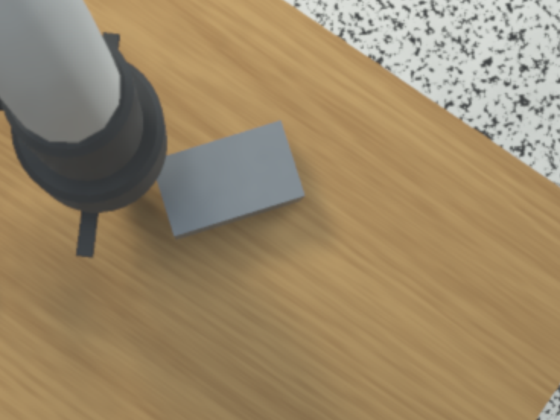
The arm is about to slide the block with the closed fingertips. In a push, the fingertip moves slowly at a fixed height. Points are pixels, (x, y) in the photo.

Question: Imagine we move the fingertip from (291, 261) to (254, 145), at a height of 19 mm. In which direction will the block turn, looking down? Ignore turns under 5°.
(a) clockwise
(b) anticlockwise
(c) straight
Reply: b
